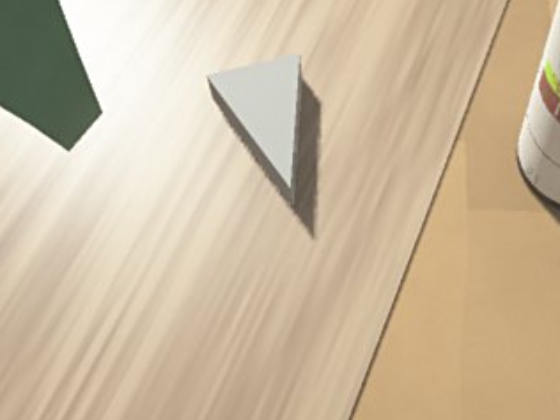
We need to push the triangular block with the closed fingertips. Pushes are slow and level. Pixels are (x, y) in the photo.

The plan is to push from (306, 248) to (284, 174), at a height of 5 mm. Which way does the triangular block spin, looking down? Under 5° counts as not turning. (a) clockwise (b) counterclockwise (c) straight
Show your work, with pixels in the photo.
In the photo, it goes mostly up.
The center of mass is at (266, 114). Projected to the push's height, it's at (267, 119).
The push's line passes through the center of mass.
Pushing up, through the center of mass, slides it with almost no turn.
Answer: c
